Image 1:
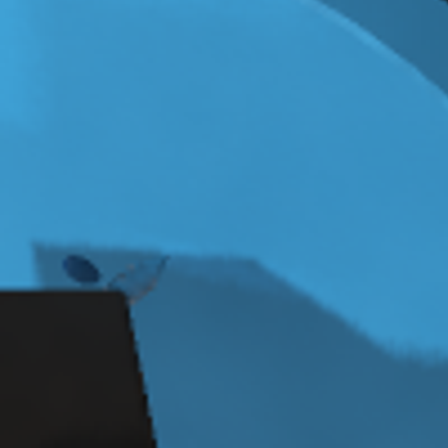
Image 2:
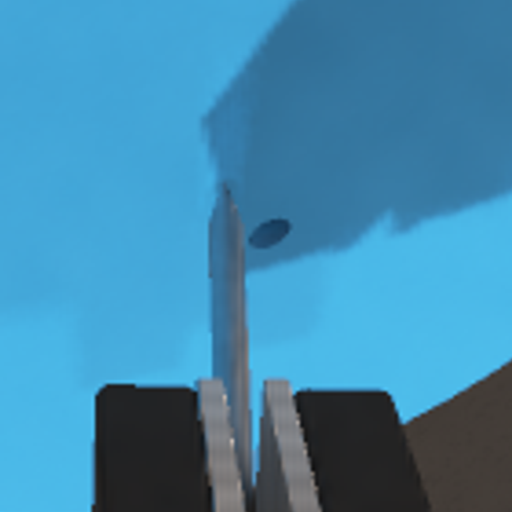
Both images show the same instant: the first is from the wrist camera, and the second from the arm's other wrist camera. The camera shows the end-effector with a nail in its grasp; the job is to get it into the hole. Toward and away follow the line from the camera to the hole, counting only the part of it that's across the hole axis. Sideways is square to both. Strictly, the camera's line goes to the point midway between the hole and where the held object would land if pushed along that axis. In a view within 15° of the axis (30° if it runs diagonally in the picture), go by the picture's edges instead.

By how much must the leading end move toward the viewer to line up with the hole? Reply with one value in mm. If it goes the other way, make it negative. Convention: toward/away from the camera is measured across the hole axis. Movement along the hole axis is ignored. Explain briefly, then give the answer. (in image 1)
Image 1: leading end at (165,257), hole at (81,270)
Image 2: leading end at (223,183), hole at (269,233)
Let g be the gap along the axis, d the offset away from image 1's camera, and s the offset to the right in image 1
s ≈ 4.6 mm
In image 1 it looks -3.6 mm out along the axis: 0.81 g + 0.59 d - 0.01 s = -3.6
In image 2 it looks -1.0 mm across the axis (right is positive): 0.68 d + 0.73 s = -1.0
Solving: g = 0.3 mm, d = -6.4 mm
Final answer: -6.4
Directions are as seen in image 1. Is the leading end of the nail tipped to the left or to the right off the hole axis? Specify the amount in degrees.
13° right
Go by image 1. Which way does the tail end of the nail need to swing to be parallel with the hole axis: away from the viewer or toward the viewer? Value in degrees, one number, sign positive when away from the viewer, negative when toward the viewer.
16
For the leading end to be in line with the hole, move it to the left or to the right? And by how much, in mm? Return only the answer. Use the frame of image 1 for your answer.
4.6 mm left
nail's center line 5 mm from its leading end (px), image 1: (129,287)
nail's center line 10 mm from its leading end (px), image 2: (229,323)
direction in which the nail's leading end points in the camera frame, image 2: [0.03, -0.84, 0.54]
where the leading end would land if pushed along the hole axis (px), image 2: (222,180)
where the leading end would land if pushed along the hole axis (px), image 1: (167,255)
